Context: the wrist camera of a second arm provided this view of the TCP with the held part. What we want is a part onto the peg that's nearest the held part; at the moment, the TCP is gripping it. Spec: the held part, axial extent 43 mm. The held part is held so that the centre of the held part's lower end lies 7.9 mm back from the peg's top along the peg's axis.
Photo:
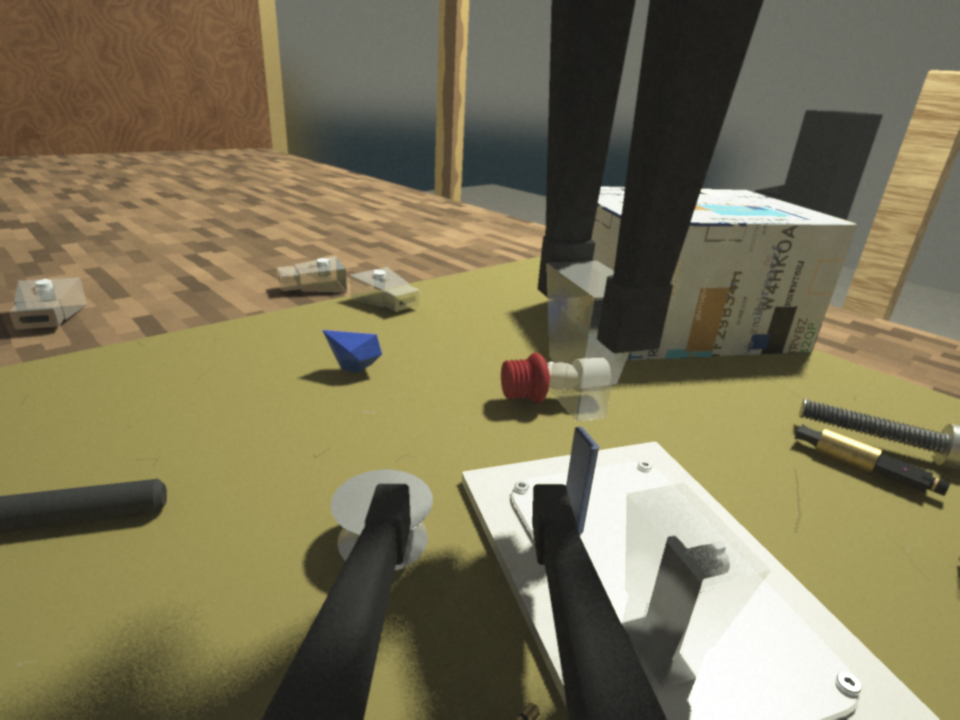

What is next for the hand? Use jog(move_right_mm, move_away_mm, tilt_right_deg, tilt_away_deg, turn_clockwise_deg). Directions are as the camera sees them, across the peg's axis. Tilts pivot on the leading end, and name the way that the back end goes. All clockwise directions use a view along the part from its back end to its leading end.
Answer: jog(5.0, -6.8, 0, 0, 0)

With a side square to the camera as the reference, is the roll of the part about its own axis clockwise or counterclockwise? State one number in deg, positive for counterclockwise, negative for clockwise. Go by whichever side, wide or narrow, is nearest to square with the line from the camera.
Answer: 31

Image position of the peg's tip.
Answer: (586, 437)

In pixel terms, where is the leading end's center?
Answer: (576, 403)

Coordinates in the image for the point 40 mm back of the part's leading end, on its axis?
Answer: (594, 286)

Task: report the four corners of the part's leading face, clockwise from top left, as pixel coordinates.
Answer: (547, 389), (577, 386), (607, 417), (575, 422)

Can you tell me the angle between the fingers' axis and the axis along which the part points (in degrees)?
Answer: 0°

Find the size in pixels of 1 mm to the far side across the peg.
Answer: 1.7

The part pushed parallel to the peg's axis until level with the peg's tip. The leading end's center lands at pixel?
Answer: (573, 423)

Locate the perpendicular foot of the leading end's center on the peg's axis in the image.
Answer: (590, 416)

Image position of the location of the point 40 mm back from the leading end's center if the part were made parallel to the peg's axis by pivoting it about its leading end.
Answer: (594, 286)
